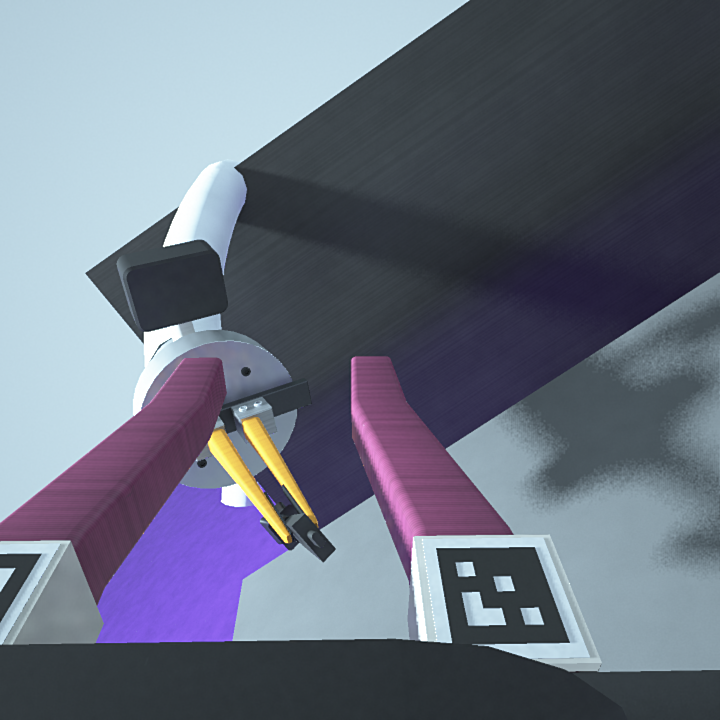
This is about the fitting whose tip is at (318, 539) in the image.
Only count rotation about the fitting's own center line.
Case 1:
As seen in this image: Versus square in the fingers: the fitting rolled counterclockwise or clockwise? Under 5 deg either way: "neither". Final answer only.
Counterclockwise
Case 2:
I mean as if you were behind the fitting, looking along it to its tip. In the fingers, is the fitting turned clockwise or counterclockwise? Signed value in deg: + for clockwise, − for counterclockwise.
21
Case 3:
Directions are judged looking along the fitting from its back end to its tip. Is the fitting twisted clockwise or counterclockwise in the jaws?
Clockwise
